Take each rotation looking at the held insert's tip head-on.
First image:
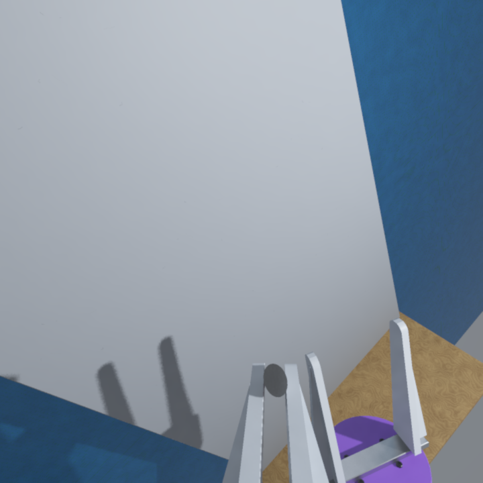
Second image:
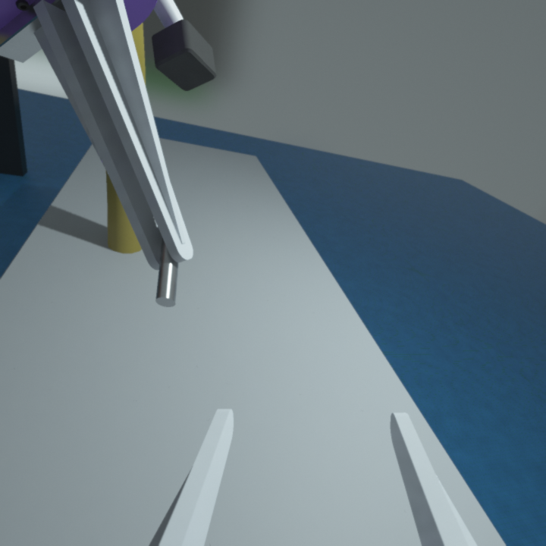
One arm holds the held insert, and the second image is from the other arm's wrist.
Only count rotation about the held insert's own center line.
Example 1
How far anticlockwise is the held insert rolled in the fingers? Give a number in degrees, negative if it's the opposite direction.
-18
